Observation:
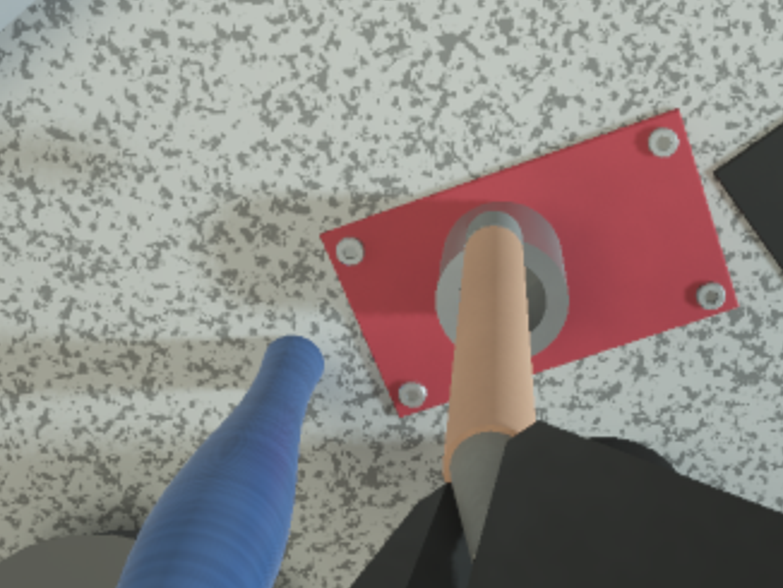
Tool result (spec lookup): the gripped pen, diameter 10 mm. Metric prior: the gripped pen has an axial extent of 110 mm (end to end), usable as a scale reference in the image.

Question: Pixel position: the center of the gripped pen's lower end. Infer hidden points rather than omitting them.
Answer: [494, 236]
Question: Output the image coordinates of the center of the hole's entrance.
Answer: [502, 302]
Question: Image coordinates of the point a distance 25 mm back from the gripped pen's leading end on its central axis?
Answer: [493, 280]
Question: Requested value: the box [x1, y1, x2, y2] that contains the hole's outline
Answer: [458, 260, 546, 342]
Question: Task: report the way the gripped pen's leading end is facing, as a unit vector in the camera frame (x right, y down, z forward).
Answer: [-0.01, -0.33, 0.94]
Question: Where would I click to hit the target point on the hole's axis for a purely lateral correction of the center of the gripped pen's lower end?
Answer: [502, 334]
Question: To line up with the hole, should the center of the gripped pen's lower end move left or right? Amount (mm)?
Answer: 1.7 mm right
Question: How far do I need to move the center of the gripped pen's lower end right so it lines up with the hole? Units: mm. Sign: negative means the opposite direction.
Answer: 1.7
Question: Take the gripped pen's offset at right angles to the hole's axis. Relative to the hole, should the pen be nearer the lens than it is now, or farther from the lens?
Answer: Farther
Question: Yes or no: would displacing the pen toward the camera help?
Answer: No
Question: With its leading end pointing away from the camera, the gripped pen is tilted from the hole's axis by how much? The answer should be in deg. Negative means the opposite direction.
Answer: 1
